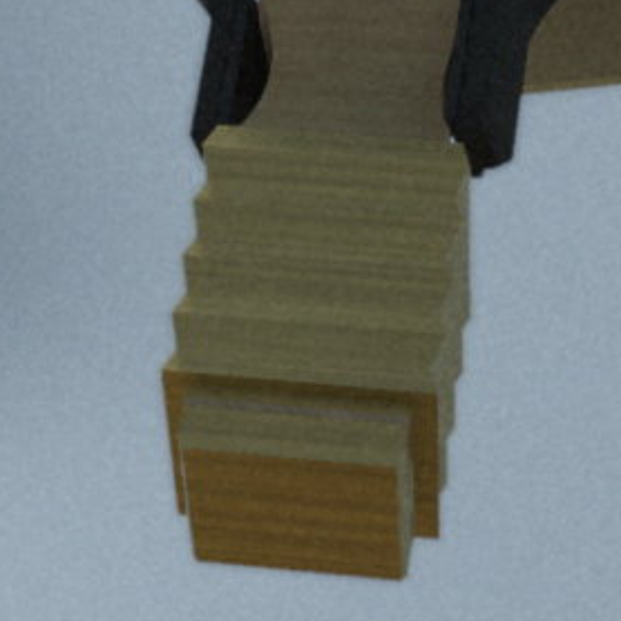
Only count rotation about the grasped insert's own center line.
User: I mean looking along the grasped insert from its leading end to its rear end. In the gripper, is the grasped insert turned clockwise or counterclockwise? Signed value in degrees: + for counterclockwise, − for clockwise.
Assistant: -16
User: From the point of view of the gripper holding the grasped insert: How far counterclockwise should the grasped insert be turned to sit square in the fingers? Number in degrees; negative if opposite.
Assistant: -16
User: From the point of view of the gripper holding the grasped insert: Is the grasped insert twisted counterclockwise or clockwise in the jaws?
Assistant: counterclockwise
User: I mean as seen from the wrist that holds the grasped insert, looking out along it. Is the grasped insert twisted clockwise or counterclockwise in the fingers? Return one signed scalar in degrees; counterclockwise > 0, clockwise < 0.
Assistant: 16
